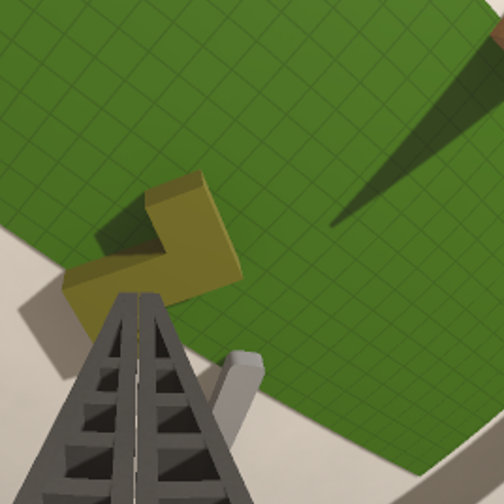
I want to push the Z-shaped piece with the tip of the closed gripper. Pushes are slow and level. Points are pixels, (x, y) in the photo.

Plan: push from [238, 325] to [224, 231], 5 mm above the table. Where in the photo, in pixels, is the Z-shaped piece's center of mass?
[151, 275]

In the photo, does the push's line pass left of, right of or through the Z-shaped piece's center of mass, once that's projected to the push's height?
Right of it

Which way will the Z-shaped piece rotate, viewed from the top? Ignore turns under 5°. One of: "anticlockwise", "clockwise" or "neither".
anticlockwise
